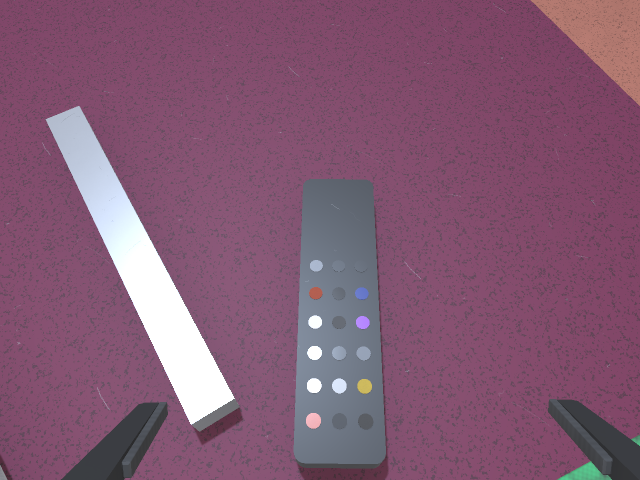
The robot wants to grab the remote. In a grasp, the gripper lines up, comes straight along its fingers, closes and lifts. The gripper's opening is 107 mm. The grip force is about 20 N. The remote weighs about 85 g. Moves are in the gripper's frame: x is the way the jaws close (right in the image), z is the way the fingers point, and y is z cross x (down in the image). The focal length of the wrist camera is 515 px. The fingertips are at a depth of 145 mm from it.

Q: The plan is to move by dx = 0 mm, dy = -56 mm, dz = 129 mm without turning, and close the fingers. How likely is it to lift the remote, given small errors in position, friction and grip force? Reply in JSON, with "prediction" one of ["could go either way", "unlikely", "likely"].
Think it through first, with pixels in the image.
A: Open fingertips: (234, 181) and (444, 179)
Their height above the table: 51 mm
Way in: clear.
Between the pads: nothing. They close 44 mm short of it.
Answer: {"prediction": "unlikely"}

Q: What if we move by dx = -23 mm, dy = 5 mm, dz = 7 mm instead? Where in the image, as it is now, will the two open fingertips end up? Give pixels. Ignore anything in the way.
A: (98, 411) and (458, 408)
